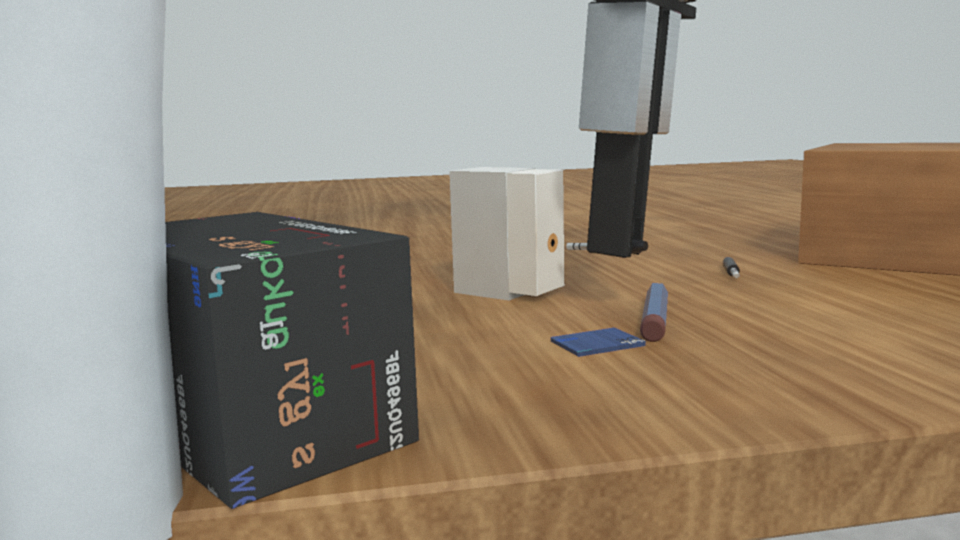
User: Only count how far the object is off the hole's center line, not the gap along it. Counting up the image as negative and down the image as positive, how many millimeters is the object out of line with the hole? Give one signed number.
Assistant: +1.1 mm

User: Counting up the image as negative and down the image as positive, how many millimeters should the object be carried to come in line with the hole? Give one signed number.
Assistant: -1.1 mm

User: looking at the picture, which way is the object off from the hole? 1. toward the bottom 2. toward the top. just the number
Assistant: 1

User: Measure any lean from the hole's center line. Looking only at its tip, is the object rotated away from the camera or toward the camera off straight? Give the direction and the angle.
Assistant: Away from the camera, 5°

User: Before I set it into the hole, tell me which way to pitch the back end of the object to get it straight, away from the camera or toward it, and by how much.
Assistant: Away from the camera by 5°

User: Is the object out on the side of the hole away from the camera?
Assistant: No

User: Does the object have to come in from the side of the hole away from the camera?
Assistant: No

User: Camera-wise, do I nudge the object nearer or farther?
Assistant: farther

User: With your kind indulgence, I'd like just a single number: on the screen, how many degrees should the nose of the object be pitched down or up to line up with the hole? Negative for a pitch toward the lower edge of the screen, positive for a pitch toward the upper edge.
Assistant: +4°

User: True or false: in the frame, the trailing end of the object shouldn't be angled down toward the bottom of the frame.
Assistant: False
